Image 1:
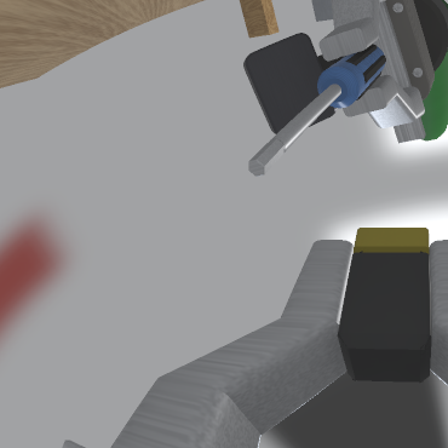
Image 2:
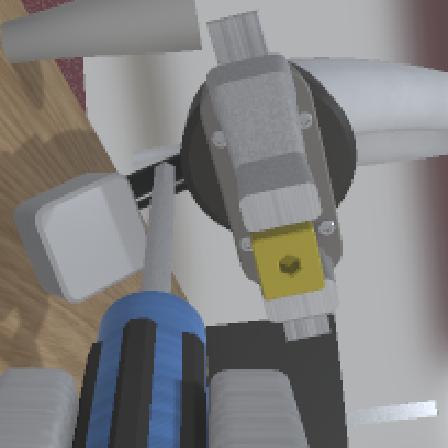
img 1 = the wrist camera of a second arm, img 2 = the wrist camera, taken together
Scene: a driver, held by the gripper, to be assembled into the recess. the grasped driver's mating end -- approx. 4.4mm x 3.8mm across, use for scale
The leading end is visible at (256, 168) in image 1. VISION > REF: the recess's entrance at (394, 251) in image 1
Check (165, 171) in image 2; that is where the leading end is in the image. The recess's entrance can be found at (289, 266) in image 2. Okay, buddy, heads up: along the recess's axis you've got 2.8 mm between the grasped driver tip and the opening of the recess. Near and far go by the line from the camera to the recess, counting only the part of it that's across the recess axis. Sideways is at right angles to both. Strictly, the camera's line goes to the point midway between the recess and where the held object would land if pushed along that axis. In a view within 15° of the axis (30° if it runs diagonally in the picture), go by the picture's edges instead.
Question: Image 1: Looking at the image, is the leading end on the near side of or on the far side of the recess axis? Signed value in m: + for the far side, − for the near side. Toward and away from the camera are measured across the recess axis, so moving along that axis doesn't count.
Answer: -0.0073
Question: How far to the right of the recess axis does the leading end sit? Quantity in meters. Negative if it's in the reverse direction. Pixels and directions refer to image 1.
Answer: -0.0331
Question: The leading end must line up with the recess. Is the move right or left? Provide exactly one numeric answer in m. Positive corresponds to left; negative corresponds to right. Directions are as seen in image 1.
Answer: -0.0331
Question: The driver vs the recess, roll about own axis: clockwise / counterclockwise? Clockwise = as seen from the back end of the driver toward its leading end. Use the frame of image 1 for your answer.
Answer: Clockwise
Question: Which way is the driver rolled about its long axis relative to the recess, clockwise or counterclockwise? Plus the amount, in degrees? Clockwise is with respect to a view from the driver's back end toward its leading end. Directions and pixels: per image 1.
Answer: Clockwise, 15°
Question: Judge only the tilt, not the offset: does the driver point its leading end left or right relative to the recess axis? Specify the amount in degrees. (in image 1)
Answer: Left, 7°
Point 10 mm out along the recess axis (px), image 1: (396, 223)
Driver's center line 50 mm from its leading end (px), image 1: (333, 92)
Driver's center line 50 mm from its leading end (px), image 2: (153, 314)
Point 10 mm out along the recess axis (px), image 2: (292, 286)
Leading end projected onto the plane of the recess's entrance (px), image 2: (166, 167)
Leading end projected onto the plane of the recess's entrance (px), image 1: (251, 175)
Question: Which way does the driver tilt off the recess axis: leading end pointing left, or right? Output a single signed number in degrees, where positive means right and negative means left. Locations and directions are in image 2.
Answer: -2
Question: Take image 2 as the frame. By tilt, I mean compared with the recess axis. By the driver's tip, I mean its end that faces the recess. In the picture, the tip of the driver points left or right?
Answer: left
